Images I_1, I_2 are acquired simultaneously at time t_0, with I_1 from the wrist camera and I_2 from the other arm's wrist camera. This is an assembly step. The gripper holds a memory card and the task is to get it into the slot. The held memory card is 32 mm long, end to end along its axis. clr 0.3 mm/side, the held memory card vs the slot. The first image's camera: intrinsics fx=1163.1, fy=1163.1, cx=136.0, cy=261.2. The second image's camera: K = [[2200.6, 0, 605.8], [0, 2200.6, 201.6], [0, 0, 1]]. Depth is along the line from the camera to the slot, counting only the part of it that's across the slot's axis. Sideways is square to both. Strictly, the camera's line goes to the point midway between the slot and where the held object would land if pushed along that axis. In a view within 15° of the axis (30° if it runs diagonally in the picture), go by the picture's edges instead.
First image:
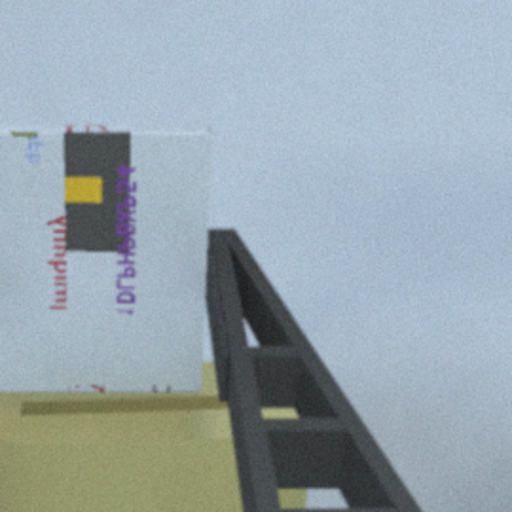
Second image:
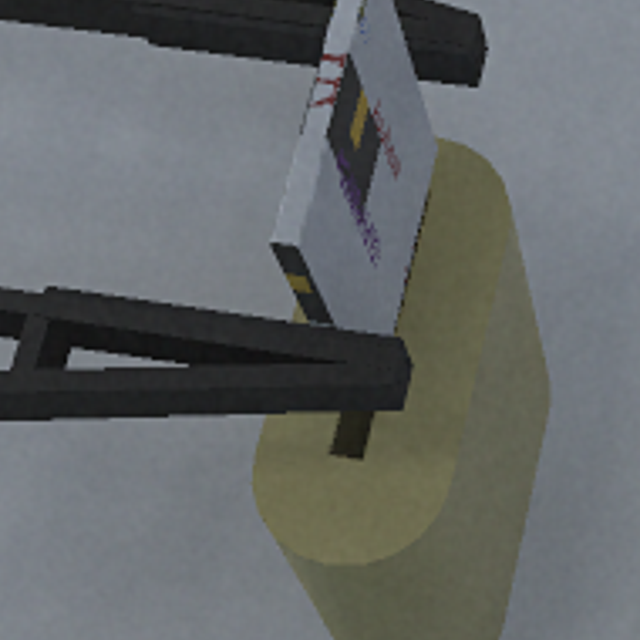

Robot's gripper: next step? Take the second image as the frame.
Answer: Tilt the memory card's top 2 degrees further from the camera, pivoting on its lower end. Move the memory card 2 mm to the left and 3 mm nearer to the camera. Then push it straight in.
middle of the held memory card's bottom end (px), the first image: (97, 388)
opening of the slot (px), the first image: (127, 404)
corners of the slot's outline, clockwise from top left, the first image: (23, 401), (232, 394), (234, 407), (21, 414)
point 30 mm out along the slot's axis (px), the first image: (117, 165)
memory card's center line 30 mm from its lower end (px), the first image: (96, 146)
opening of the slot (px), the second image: (380, 319)
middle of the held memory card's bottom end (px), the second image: (395, 274)
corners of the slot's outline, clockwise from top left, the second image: (398, 188), (429, 193), (362, 458), (329, 453)
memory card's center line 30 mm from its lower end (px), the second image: (330, 106)
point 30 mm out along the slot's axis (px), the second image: (315, 143)
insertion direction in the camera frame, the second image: [0.07, 0.47, 0.88]
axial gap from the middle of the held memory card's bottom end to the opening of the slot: 2 mm
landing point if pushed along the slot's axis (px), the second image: (398, 284)
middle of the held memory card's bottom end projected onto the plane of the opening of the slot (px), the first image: (98, 401)
